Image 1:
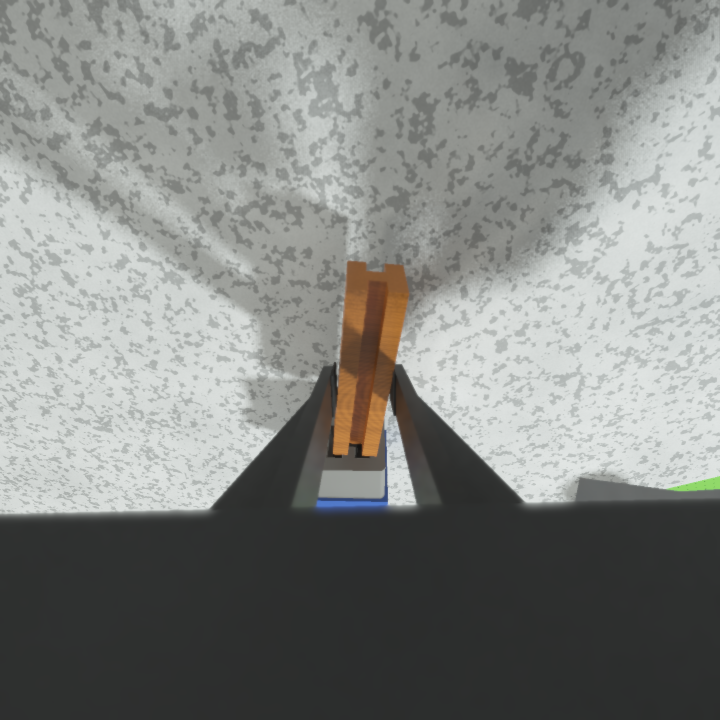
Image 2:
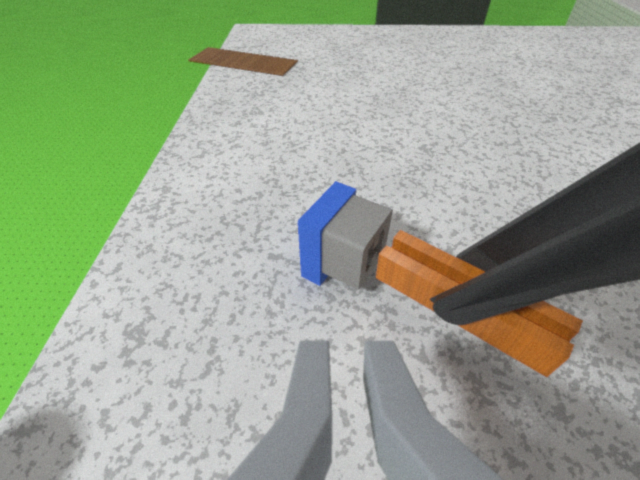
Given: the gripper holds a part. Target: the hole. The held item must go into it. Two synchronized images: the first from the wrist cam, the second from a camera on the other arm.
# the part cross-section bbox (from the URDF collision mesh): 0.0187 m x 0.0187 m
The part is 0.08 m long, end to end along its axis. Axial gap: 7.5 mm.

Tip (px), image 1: x=354, y=437
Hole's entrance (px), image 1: x=349, y=440
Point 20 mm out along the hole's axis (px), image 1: x=347, y=411
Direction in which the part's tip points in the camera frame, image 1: [-0.09, 0.76, 0.64]
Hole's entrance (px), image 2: x=375, y=250
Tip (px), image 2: x=387, y=254
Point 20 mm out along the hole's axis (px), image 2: x=412, y=266
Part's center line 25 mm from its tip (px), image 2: x=435, y=279
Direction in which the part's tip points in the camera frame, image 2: [-0.78, -0.45, 0.43]
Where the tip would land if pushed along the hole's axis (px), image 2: x=373, y=248
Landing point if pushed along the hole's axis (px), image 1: x=355, y=448

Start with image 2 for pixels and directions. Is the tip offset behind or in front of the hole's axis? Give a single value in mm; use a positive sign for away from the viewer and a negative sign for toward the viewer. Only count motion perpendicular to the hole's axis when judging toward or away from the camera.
-5

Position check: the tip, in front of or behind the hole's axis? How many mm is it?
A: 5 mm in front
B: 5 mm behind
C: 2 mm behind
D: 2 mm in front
A

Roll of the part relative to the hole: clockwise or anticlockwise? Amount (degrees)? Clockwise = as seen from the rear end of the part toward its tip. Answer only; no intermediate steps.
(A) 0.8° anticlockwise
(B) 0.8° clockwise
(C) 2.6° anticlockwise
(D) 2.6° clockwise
C

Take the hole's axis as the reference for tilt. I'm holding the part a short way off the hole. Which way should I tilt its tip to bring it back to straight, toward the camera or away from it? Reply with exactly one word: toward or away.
toward

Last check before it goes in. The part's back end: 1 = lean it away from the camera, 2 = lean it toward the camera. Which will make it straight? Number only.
1
